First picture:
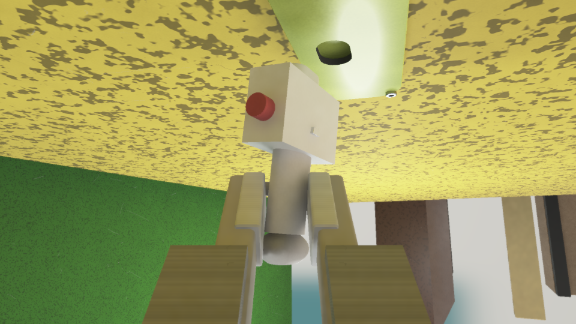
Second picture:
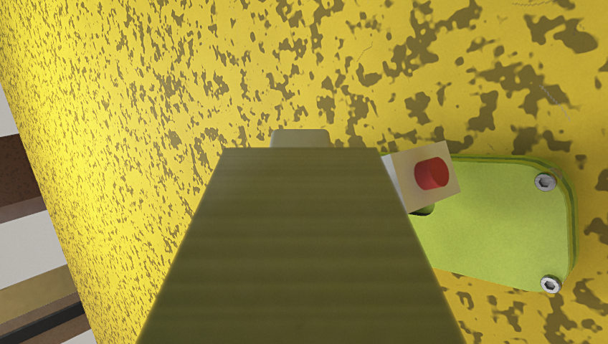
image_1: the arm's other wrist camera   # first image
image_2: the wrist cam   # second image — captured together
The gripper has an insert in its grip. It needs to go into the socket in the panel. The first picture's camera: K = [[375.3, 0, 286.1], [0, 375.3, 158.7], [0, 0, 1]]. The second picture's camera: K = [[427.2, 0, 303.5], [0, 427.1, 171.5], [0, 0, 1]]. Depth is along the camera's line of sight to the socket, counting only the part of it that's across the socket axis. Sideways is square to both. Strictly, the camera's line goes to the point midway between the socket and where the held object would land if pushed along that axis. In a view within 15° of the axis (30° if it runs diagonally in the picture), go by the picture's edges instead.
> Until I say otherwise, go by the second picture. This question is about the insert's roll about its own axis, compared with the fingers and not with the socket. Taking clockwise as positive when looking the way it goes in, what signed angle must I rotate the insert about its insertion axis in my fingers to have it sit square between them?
30°

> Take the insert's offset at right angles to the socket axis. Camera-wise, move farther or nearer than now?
Farther

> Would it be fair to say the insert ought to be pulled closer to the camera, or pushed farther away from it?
pushed

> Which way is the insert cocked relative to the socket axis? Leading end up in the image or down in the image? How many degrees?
Down, 5°

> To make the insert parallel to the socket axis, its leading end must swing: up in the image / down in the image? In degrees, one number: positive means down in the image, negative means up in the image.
-5

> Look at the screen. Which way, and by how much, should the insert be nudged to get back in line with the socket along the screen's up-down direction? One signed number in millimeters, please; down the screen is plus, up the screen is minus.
+7.4 mm

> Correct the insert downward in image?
Yes

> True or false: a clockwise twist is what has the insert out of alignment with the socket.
False

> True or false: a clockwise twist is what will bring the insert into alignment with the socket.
True
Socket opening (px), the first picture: (334, 53)
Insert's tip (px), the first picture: (300, 72)
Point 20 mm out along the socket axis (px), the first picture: (335, 97)
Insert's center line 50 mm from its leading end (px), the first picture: (289, 192)
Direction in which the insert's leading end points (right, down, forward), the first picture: [0.10, -0.98, 0.16]
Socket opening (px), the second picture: (409, 198)
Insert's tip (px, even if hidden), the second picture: (408, 176)
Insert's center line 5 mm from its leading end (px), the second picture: (400, 179)
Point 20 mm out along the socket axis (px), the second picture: (378, 214)
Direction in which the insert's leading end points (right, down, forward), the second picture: [0.75, -0.18, 0.64]
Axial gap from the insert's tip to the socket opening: 0.0112 m
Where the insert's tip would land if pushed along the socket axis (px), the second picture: (425, 168)
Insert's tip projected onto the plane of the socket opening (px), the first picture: (300, 47)
